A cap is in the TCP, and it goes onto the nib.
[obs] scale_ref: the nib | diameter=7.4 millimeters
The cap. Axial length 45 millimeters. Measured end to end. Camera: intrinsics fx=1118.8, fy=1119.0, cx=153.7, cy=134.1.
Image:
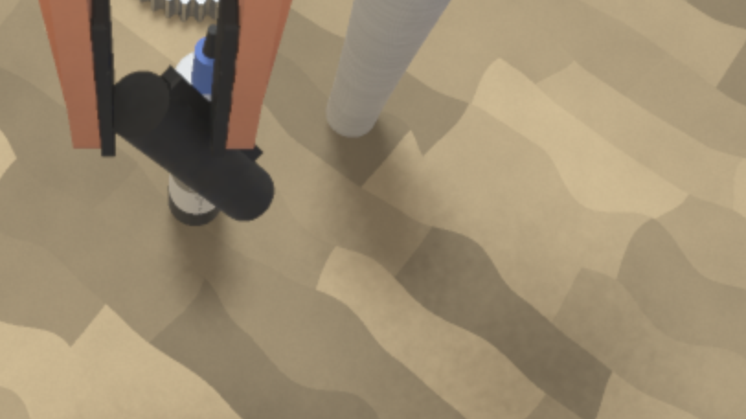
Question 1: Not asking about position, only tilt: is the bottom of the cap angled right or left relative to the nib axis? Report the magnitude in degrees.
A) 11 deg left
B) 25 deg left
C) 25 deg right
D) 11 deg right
C

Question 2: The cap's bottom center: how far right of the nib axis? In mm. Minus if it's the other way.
11.1

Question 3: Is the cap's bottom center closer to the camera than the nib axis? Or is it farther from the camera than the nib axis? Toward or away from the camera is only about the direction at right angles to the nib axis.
closer

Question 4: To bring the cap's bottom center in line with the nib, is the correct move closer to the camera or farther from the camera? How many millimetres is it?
farther, 33.2 mm

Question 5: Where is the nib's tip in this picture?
(213,29)

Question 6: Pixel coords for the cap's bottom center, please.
(247,193)

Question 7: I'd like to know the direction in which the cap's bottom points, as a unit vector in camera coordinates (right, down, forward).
[0.43, 0.34, 0.84]

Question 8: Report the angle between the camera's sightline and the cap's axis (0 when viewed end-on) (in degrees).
28 deg

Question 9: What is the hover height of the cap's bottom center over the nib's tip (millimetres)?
2.3 mm

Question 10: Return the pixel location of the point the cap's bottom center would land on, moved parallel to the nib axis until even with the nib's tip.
(246,197)
